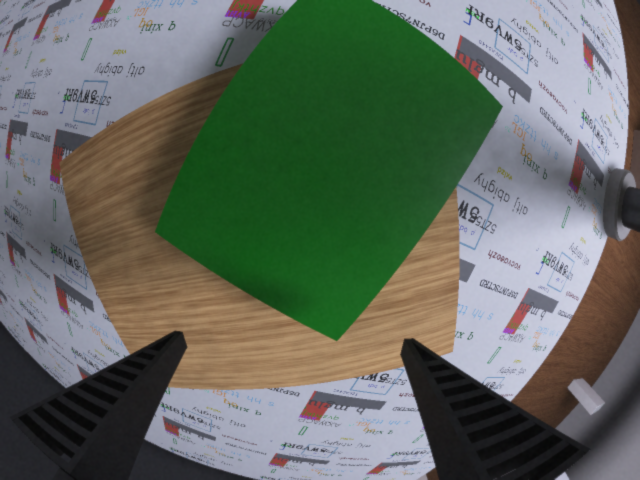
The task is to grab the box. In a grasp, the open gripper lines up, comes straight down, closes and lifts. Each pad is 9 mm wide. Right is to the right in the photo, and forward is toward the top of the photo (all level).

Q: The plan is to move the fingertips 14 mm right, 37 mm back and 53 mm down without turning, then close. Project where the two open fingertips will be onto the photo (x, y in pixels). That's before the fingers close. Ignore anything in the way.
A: [250, 334] and [390, 335]

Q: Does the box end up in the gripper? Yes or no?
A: No

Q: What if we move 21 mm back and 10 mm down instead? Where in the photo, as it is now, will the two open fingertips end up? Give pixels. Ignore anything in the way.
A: [203, 360] and [389, 366]

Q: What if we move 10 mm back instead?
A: [191, 356] and [398, 363]
